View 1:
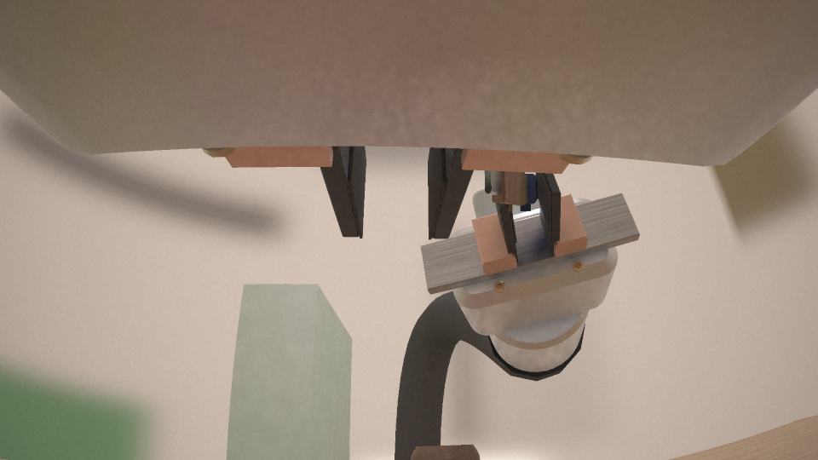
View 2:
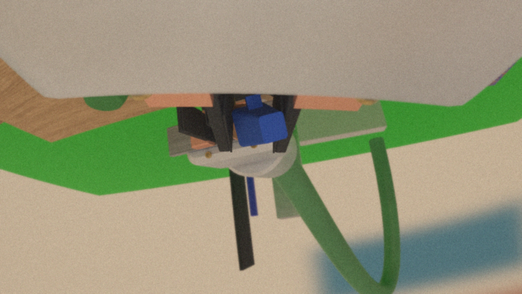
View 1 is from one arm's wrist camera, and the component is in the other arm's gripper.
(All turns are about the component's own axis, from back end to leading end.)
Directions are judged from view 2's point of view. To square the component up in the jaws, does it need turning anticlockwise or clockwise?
clockwise

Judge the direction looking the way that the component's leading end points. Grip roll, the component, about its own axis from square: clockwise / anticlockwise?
anticlockwise

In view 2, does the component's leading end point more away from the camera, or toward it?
away
